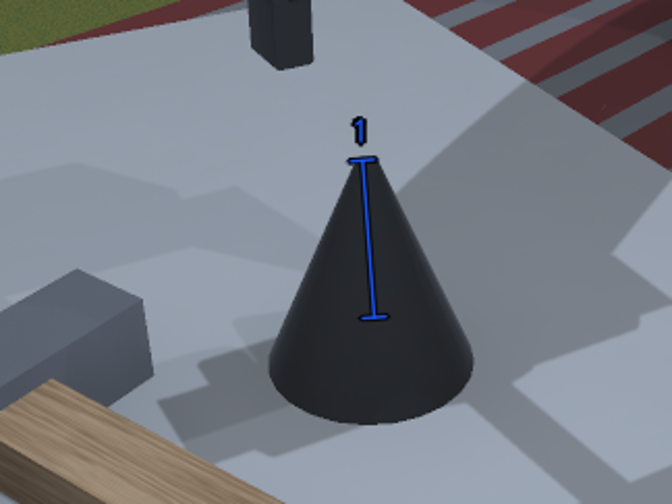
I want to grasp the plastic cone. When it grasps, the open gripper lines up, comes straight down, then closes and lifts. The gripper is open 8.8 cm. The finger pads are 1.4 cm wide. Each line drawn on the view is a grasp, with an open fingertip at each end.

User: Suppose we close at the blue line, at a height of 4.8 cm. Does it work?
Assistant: Yes.
